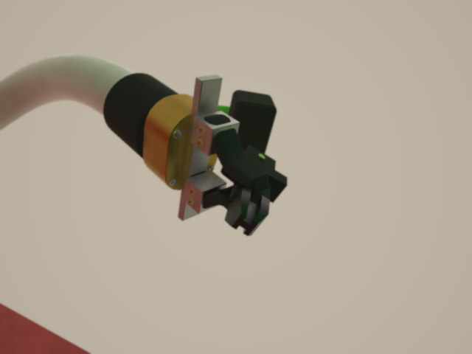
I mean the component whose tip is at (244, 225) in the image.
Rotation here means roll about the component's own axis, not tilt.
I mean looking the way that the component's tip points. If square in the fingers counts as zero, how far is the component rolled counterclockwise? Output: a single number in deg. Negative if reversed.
+20
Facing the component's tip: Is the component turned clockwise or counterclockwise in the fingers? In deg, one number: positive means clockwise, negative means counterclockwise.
+20
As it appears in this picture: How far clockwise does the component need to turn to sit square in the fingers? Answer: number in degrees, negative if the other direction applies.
-20
